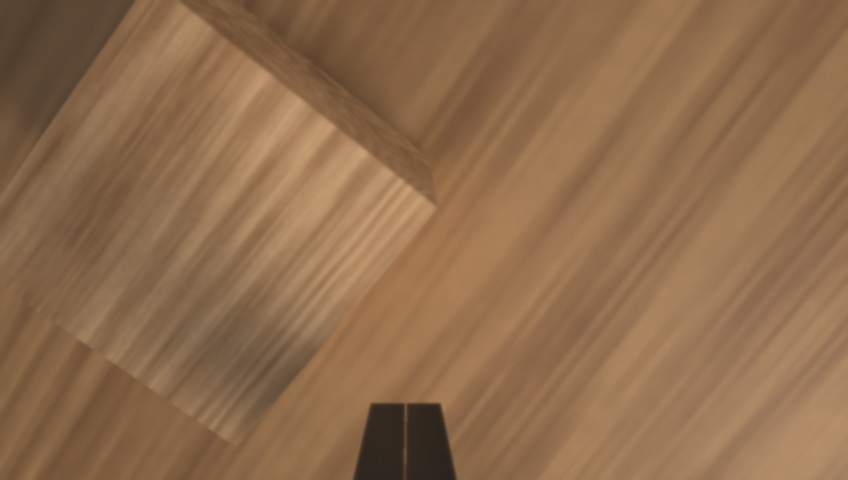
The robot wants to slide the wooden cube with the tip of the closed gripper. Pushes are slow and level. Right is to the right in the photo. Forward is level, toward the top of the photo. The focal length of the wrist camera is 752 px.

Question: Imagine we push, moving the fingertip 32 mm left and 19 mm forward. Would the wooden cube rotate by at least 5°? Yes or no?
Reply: Yes
